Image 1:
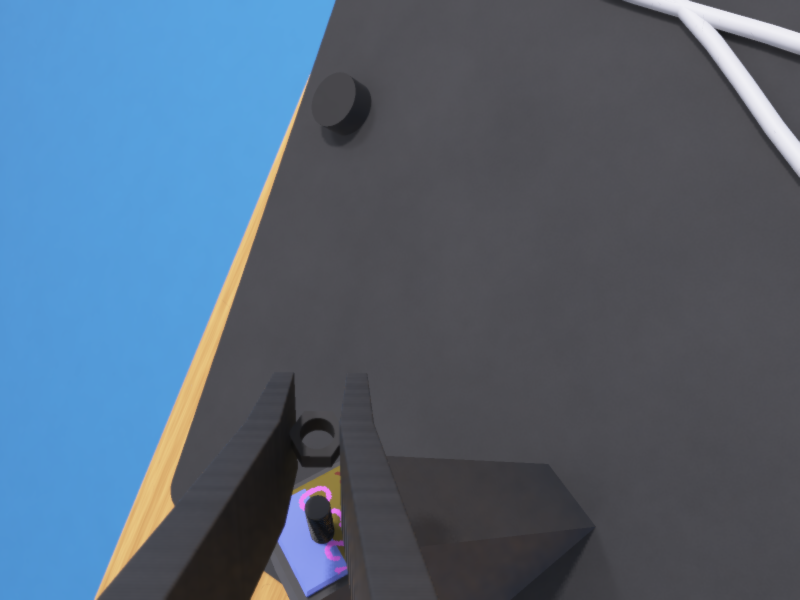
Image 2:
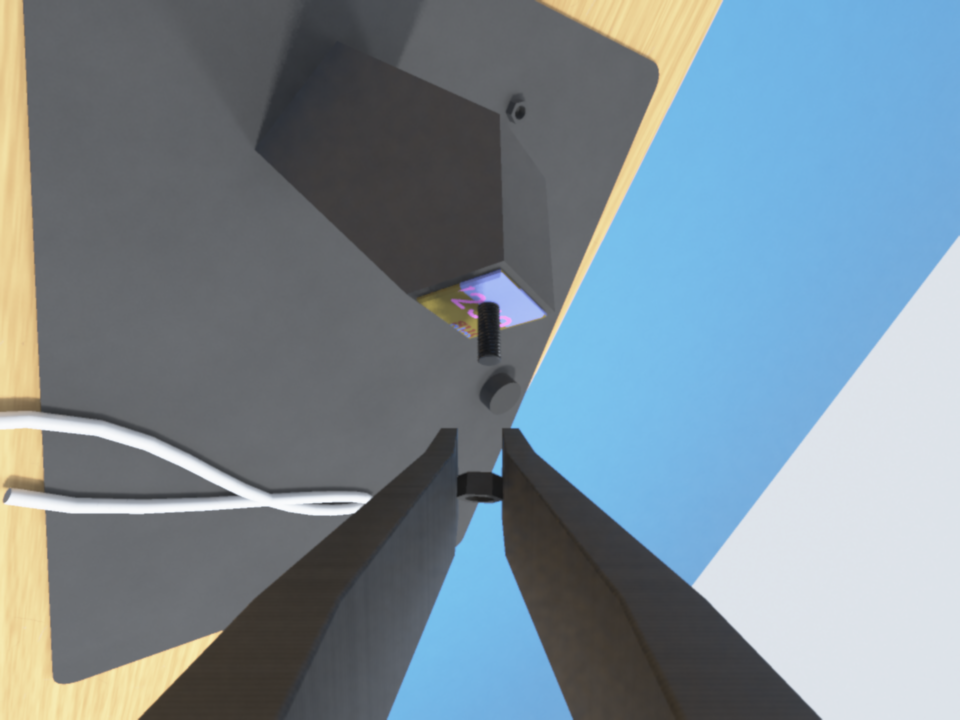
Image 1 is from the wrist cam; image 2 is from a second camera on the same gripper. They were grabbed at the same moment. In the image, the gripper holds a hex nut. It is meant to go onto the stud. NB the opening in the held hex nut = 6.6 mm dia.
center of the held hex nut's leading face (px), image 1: (318, 445)
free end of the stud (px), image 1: (317, 507)
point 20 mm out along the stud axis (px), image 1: (309, 468)
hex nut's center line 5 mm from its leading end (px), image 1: (317, 433)
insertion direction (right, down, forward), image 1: [-0.01, 0.60, 0.80]
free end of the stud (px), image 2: (489, 361)
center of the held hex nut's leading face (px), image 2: (480, 476)
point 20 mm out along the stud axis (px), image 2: (490, 440)
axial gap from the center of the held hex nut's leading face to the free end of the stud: 28.1 mm
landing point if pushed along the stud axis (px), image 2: (479, 363)
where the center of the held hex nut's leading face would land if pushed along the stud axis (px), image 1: (328, 502)
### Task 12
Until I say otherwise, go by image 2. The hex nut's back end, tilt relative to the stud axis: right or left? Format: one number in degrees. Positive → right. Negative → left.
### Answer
-3
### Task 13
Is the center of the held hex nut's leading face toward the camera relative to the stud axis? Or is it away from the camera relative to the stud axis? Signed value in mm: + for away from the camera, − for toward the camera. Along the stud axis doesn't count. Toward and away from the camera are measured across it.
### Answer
+1.0
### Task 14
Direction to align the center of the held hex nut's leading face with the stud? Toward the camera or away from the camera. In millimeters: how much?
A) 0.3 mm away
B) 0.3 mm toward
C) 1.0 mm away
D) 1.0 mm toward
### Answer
D
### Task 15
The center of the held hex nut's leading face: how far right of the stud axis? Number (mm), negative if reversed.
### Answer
-2.4
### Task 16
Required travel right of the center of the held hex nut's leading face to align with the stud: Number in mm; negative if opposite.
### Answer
+2.4
